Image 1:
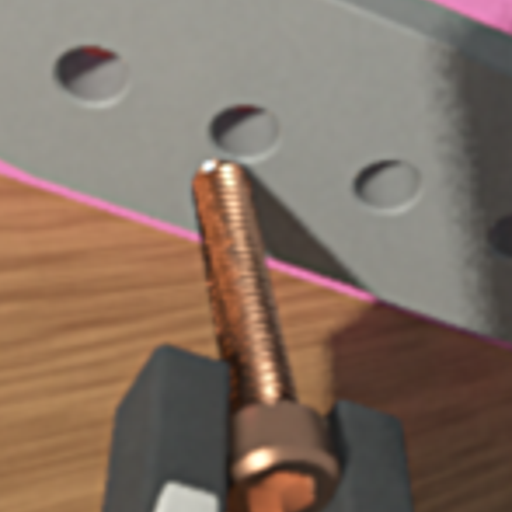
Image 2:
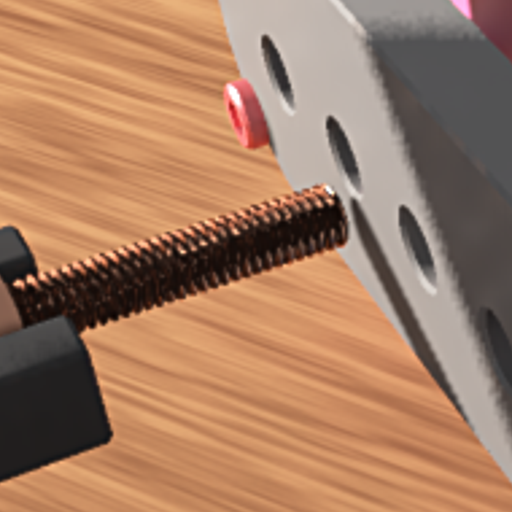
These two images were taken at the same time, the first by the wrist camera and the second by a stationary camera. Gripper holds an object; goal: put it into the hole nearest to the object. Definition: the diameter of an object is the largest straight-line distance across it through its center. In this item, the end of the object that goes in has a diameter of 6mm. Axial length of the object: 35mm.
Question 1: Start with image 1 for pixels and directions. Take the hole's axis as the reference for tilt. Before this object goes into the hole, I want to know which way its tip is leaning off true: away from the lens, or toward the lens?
Away from the lens

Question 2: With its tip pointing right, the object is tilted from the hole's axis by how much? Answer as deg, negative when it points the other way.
-9

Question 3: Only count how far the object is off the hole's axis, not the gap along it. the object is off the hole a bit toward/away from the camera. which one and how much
away, 4.8 mm

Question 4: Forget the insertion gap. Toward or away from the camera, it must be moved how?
Toward the camera
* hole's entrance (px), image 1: (244, 134)
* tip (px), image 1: (219, 181)
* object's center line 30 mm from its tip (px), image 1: (269, 438)
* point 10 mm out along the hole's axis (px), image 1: (243, 205)
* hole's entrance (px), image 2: (344, 158)
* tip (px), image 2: (334, 214)
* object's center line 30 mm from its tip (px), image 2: (9, 319)
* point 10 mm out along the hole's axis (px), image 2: (235, 194)
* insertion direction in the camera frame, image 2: [0.88, -0.34, 0.33]
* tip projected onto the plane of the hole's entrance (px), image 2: (353, 208)
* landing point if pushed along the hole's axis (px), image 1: (219, 169)
